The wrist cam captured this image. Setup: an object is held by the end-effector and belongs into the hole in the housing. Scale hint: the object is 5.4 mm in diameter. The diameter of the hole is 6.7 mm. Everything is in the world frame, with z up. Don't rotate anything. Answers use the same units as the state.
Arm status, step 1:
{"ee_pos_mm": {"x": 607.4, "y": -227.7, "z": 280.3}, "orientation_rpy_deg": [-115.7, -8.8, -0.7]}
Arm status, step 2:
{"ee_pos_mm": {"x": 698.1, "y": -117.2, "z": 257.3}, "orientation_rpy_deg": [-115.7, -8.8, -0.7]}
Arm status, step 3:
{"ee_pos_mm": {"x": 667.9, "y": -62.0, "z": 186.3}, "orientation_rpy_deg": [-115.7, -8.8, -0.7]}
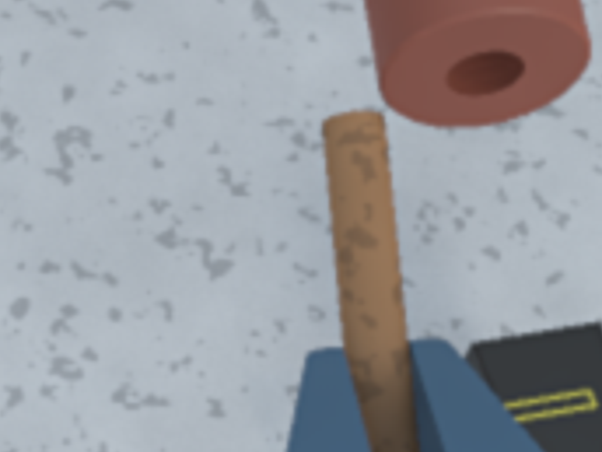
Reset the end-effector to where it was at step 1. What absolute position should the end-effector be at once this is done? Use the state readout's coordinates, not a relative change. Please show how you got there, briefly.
Now at {"x": 667.9, "y": -62.0, "z": 186.3}
Move by {"x": -60.5, "y": -165.7, "z": 94.0}
x: 667.9 - 60.5 = 607.4
y: -62.0 - 165.7 = -227.7
z: 186.3 + 94.0 = 280.3
Final answer: {"x": 607.4, "y": -227.7, "z": 280.3}

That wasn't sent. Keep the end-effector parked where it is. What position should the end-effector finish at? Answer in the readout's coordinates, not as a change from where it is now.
{"x": 667.9, "y": -62.0, "z": 186.3}

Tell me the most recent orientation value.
[-115.7, -8.8, -0.7]
